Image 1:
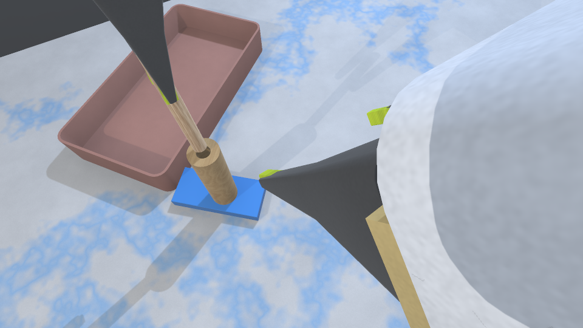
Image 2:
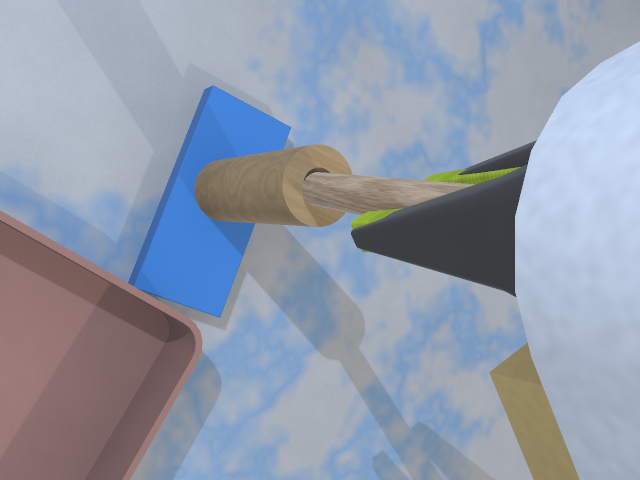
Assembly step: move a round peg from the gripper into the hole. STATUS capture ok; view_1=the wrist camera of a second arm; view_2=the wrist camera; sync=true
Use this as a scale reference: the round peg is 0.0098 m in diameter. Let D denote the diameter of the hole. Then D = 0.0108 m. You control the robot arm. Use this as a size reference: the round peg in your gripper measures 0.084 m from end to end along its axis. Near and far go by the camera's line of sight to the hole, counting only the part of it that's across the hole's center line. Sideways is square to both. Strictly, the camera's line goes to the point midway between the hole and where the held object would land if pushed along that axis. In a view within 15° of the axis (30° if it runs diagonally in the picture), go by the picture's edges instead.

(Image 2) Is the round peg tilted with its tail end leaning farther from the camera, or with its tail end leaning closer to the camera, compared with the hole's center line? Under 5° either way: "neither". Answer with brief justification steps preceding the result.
If it were straight, the round peg would be seen about 30° from end-on
It's seen about 21° from end-on
Its tail end leans 30 - 21 = 9° closer to the camera, so its leading end points farther from the camera
So: Closer
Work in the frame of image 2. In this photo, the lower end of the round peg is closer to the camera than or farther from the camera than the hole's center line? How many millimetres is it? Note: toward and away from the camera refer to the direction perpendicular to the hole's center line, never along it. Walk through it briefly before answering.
Image 2: leading end at [317, 189], hole at [319, 185]
Image 1: leading end at [200, 147], hole at [203, 152]
Let g be the gap along the axis, d the offset away from image 2's camera, and s the offset downward in image 2
s ≈ 1.0 mm
In image 2 it looks -0.4 mm out along the axis: 0.49 g + 0.87 d = -0.4
In image 1 it looks 4.1 mm out along the axis: 0.57 g - 0.79 d + 0.23 s = 4.1
Solving: g = 3.5 mm, d = -2.4 mm
So: Closer, 2.4 mm
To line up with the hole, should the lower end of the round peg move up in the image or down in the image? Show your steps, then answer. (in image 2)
Leading end at [317, 189], hole at [319, 185]
Gap along the axis ≈ 3.4 mm
Pushed straight in, it lands at [312, 189]
Its miss has a component of 3.3 px down in the image
Scale that way ≈ 3.42 px/mm
Offset = 3.3 / 3.42 = 1.0 mm
So: Up
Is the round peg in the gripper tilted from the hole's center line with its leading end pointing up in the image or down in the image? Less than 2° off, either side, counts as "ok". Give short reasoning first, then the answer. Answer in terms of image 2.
Leading end at [317, 189]
50 mm back along its center line: [400, 201]
If it were straight, that would be at [428, 184]
The difference has a component of 15.0 px down in the image
At about 4.55 px/mm, that's 15.0 / 4.55 = 3.3 mm
Its tail end leans asin(3.3 / 50) = 4° that way, so its leading end points up in the image
So: Up
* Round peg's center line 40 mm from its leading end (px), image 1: [176, 106]
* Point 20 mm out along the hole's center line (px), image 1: [195, 136]
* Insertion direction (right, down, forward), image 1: [0.02, 0.48, 0.88]
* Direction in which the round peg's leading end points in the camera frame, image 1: [0.12, 0.58, 0.81]
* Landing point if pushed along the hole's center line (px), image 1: [201, 149]
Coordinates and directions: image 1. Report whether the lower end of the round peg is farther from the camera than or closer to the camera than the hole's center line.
Farther
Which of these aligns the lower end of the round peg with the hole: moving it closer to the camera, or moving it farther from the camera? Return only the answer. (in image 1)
Closer
